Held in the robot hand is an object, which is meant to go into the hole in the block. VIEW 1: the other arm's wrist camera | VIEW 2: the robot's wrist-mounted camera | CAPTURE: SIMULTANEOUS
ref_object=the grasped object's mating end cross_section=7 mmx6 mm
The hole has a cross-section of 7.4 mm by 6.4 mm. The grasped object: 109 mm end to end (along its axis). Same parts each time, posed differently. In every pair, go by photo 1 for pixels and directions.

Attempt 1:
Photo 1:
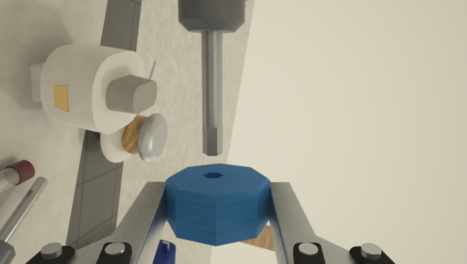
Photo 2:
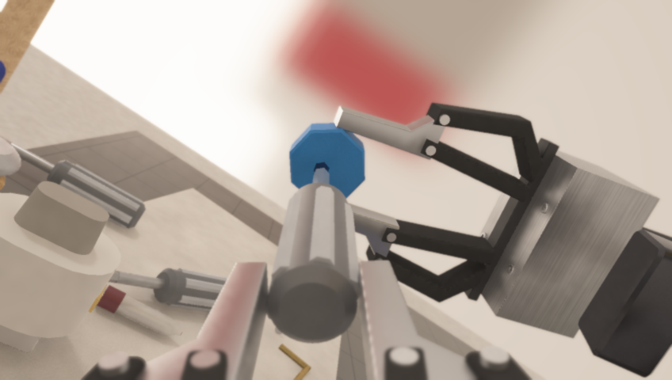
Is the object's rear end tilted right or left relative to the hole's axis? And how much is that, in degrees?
0°
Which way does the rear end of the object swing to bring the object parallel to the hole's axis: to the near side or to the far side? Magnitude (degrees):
0°
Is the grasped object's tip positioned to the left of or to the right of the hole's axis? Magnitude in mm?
0 mm
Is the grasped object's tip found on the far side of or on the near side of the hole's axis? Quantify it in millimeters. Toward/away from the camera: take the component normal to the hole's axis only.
0 mm
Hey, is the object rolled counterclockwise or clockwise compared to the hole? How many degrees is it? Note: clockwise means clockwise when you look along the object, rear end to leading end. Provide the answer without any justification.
0°
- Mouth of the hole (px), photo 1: (212, 175)
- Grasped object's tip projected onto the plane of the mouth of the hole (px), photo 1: (212, 175)

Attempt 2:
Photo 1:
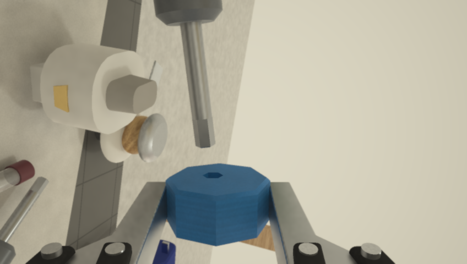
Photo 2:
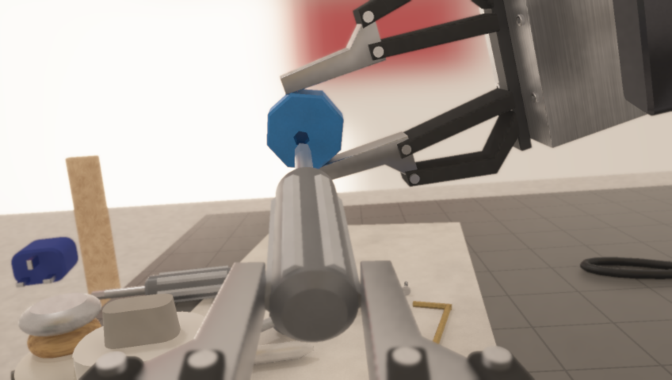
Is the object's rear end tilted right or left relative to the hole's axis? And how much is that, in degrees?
6° left
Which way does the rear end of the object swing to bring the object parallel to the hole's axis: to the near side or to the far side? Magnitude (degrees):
1° to the far side
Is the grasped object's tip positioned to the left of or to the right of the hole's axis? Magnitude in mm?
2 mm left
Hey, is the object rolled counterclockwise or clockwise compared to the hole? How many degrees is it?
3° counterclockwise
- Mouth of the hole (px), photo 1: (212, 175)
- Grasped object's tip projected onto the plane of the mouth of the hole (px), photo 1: (205, 175)
